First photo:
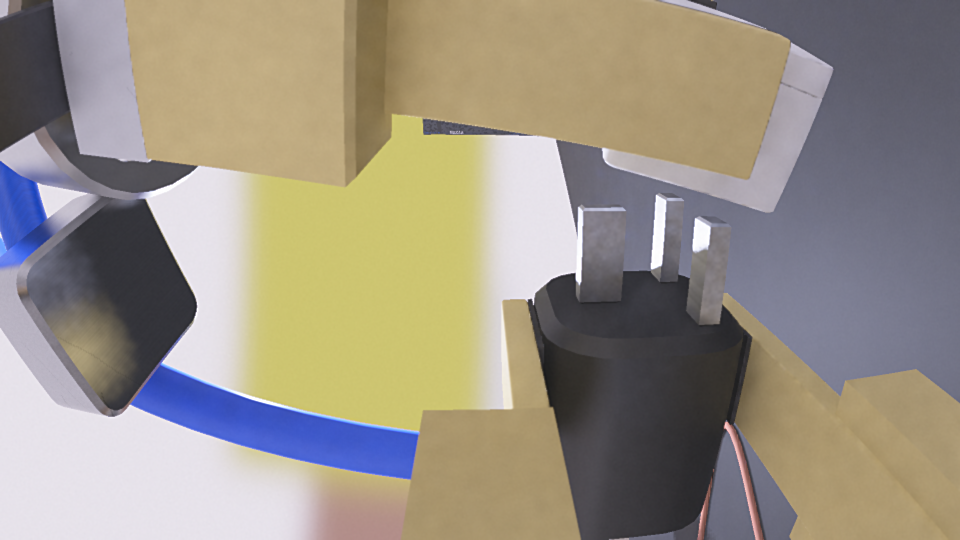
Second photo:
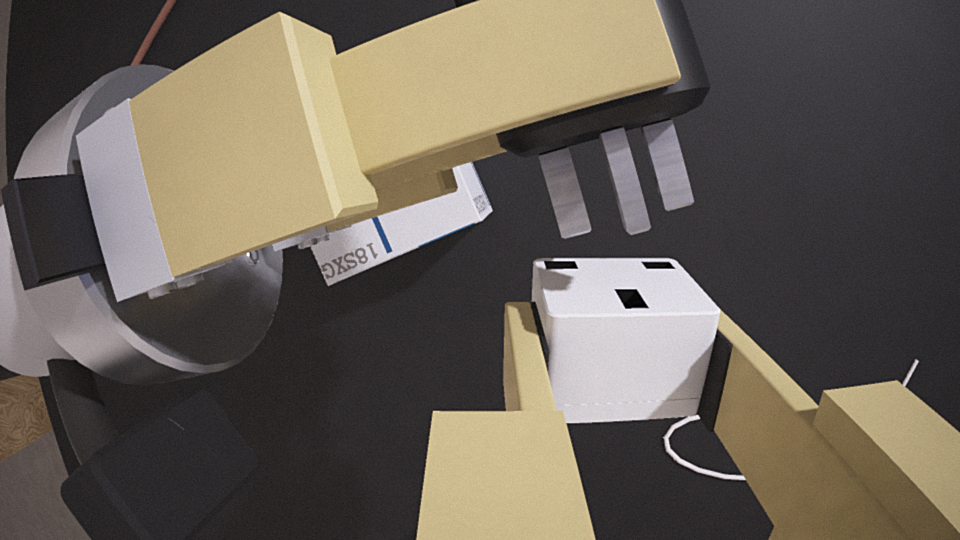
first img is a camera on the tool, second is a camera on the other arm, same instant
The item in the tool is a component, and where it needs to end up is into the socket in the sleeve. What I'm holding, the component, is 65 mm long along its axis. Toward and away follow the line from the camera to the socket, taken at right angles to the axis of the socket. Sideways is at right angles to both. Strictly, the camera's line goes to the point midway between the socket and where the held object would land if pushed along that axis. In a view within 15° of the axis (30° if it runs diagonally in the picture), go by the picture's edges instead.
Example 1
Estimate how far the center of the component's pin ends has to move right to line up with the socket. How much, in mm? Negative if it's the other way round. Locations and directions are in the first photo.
2

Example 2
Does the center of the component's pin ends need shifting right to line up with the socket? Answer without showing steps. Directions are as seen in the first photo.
yes

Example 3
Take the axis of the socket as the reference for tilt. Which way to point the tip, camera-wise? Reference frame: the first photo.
Toward the camera.

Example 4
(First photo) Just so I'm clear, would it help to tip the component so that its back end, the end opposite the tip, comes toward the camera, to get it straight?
No

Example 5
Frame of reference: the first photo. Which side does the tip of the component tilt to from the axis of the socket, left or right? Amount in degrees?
17° left

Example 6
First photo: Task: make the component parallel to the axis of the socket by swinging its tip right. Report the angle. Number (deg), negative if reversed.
17

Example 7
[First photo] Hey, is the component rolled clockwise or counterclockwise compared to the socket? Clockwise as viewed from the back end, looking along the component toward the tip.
clockwise

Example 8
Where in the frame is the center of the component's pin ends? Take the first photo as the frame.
(641,206)

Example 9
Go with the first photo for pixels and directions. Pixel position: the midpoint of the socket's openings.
(677,148)

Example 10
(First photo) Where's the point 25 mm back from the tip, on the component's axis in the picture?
(632,331)

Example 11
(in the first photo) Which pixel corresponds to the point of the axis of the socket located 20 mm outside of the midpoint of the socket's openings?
(641,243)

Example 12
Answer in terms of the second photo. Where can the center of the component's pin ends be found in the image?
(633,225)

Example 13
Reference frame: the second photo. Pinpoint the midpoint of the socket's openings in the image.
(621,282)

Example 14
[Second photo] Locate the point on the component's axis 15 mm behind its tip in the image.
(611,148)

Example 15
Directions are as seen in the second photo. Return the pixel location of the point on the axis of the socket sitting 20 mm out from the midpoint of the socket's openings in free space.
(630,184)

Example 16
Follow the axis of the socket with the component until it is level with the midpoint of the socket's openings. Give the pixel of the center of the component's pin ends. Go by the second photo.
(626,287)

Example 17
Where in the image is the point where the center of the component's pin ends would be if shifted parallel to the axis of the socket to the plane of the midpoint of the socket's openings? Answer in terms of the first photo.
(664,143)

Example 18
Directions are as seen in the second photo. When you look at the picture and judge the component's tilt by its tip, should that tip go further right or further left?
The tip should go further left.

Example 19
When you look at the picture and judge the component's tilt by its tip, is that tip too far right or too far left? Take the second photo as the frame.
The tip is too far right.
